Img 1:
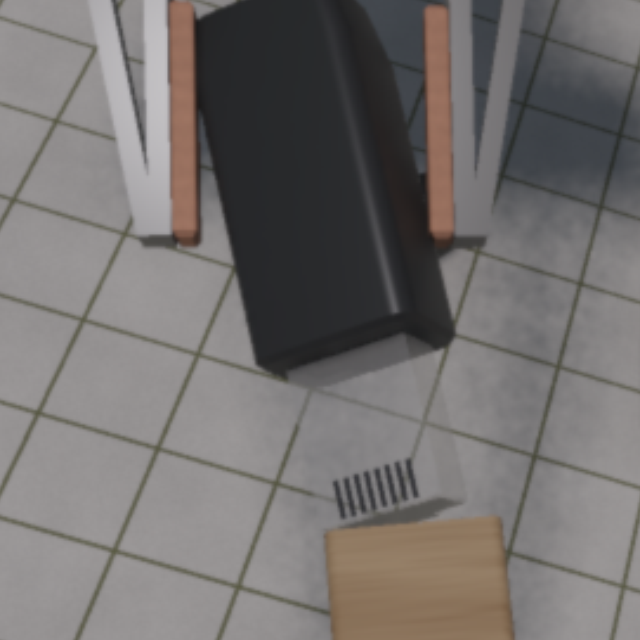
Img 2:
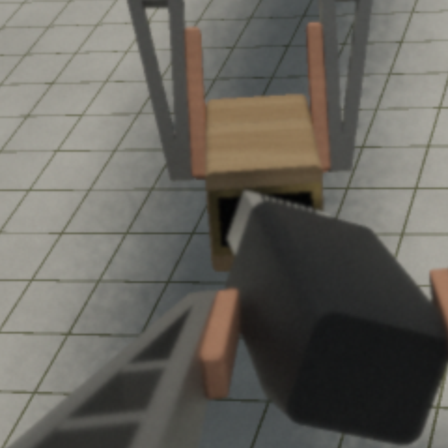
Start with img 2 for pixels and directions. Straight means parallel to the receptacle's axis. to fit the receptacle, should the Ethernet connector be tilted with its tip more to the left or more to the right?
right

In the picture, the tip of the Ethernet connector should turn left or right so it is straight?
right

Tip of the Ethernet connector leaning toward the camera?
No

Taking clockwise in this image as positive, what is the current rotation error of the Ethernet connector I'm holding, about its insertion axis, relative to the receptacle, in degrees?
+23°

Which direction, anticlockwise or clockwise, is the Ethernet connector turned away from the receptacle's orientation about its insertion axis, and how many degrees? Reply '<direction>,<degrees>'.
clockwise,23

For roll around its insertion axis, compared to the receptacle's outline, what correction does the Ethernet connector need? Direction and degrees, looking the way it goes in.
Counterclockwise 23°

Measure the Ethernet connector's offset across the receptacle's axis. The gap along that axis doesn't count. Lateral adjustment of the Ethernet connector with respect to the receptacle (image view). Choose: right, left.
Left
